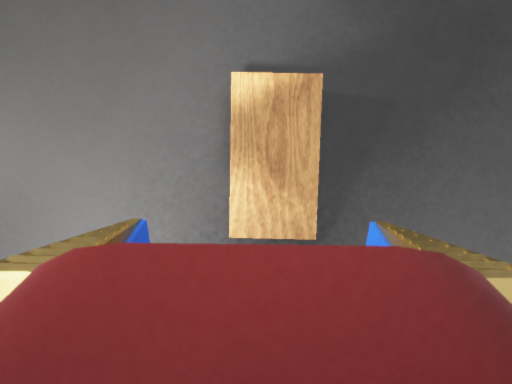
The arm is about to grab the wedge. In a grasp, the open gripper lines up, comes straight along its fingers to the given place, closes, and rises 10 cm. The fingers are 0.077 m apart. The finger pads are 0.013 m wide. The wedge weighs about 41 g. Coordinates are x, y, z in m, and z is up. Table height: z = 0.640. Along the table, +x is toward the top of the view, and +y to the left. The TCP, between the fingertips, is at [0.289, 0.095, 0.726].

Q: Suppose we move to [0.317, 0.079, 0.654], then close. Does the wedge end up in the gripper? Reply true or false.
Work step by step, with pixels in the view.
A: Open fingertips: [219, 182] and [348, 183]
Their height above the table: 0.014 m
Way in: clear.
Between the pads: nothing. They close 0.002 m short of it.
Answer: false

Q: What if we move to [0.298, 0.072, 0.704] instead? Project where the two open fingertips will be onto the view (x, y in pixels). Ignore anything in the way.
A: [220, 211] and [400, 213]

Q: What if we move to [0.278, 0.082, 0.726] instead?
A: [183, 266] and [403, 269]
